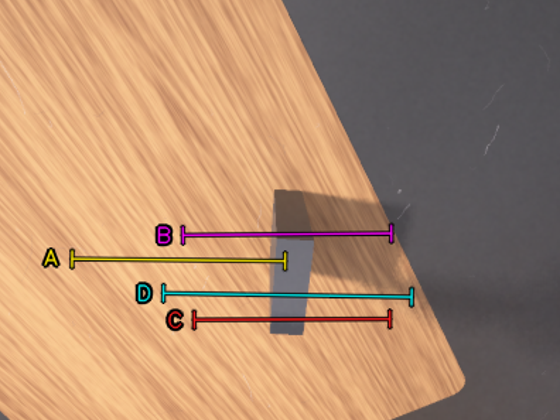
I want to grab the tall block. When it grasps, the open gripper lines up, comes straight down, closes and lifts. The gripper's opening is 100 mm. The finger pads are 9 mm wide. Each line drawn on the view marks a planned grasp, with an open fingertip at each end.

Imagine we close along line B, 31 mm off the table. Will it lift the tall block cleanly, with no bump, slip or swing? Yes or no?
Yes
